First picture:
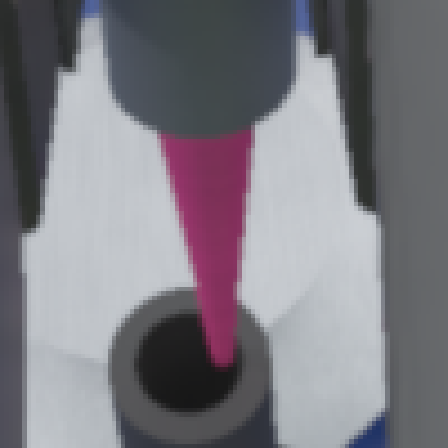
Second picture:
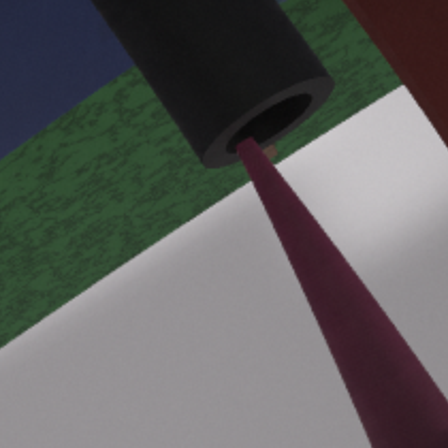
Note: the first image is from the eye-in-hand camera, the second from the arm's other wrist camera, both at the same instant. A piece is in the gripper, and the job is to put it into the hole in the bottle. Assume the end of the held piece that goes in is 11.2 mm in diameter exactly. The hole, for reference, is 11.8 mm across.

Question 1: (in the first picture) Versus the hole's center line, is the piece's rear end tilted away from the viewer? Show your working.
If it were straight, the piece would be seen about 30° from end-on
It's seen about 37° from end-on
Its rear end leans 37 - 30 = 7° away from the viewer, so its tip points toward the viewer
Answer: yes

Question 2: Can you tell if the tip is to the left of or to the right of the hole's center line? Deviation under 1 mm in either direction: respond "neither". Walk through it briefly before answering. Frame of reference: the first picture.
Tip at (223, 356), hole at (189, 361)
Gap along the axis ≈ 0.3 mm
Pushed straight in, it lands at (223, 358)
Its miss has a component of 34.0 px to the right
Scale that way ≈ 9.27 px/mm
Offset = 34.0 / 9.27 = 3.7 mm
Answer: right
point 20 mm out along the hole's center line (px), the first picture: (176, 254)
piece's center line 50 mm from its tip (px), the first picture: (197, 4)
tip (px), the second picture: (243, 142)
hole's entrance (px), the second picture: (269, 123)
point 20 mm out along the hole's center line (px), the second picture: (365, 271)
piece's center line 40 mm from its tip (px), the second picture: (420, 444)
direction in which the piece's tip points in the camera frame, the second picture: [-0.52, -0.85, -0.06]
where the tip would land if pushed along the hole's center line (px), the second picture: (242, 140)

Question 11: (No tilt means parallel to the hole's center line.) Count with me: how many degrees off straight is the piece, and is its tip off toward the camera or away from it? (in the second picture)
7 degrees, toward the camera.

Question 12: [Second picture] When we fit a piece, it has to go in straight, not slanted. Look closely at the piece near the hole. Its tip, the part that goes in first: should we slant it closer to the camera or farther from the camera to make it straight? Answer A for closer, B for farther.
B
